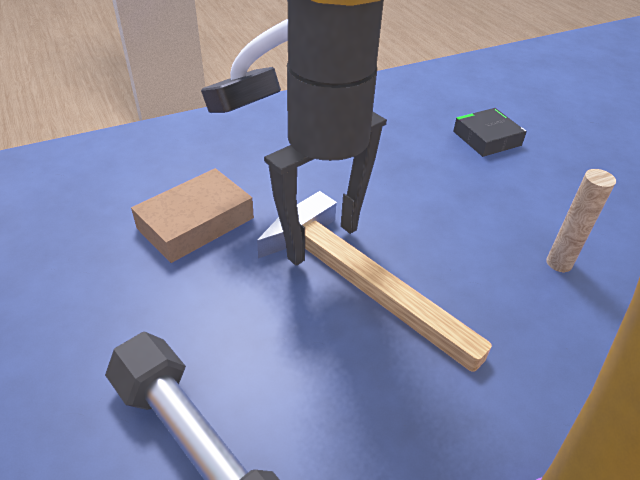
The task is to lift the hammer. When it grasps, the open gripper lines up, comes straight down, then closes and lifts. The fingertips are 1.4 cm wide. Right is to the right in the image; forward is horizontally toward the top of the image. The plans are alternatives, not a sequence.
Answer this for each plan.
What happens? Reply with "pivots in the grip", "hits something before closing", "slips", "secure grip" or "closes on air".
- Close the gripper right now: secure grip
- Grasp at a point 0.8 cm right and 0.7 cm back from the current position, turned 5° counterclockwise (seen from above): secure grip
